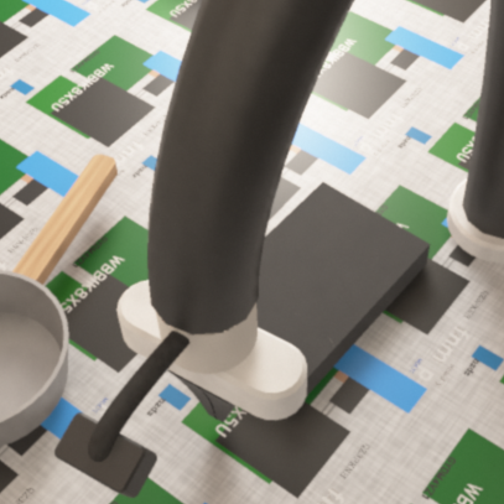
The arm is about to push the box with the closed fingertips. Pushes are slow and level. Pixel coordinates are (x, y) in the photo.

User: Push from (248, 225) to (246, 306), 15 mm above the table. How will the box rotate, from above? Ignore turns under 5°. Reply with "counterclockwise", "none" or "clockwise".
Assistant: counterclockwise
